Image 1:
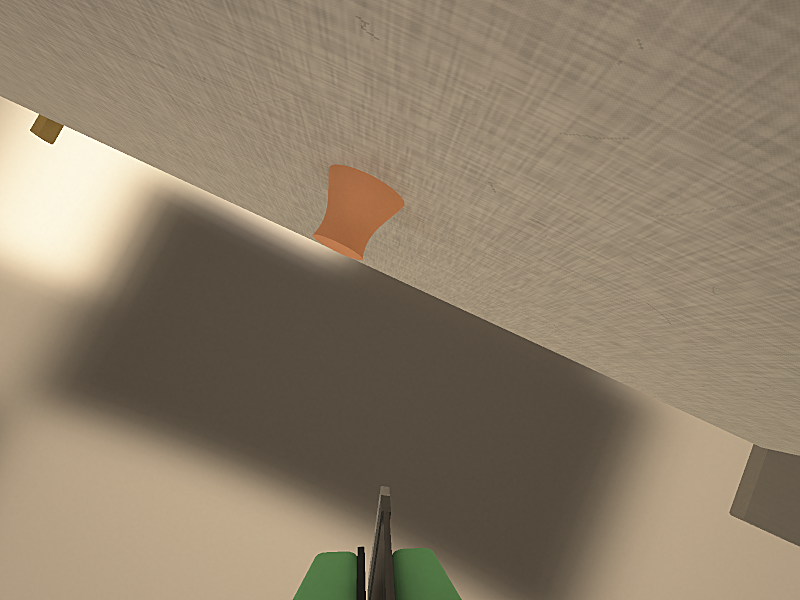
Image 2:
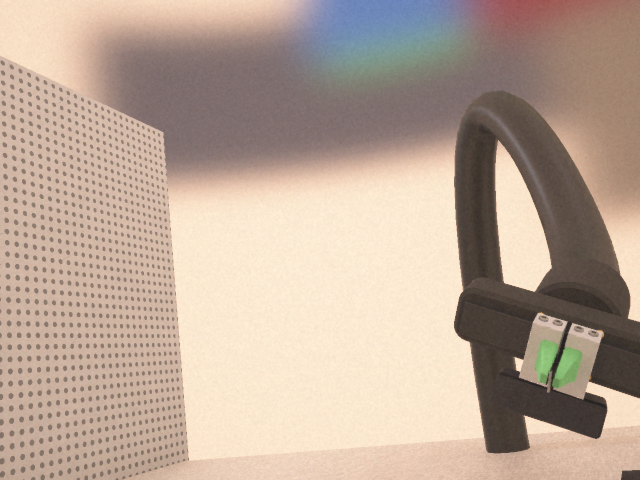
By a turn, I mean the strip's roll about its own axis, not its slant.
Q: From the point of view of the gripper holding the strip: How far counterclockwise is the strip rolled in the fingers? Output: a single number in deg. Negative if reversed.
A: -10
